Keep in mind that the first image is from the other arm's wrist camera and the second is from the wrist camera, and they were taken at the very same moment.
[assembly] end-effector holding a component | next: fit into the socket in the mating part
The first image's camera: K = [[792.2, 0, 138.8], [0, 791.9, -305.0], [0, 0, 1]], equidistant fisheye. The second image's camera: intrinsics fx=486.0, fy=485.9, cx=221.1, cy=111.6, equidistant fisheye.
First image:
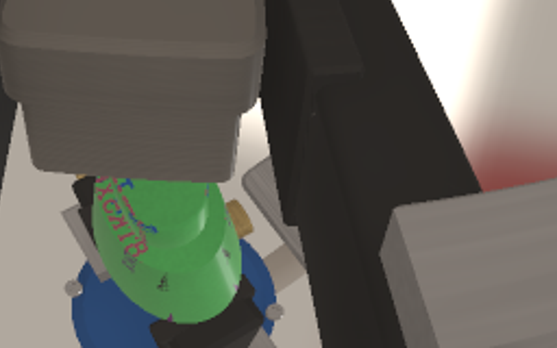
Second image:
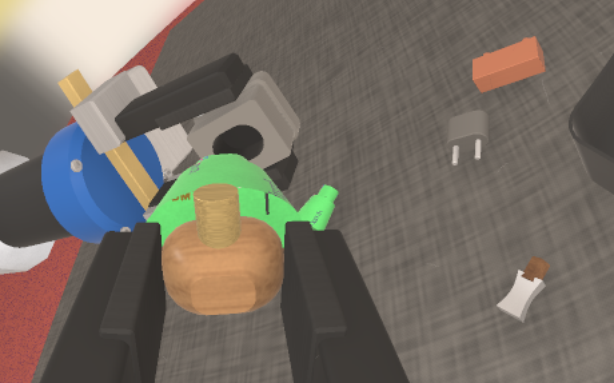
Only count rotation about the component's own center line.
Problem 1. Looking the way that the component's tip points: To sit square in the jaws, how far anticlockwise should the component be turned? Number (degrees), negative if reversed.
-4.2

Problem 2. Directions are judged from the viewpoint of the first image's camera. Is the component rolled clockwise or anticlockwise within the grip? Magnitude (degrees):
Clockwise, 4.2 degrees

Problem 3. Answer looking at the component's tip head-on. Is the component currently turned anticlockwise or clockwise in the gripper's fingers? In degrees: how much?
Clockwise, 4.2 degrees
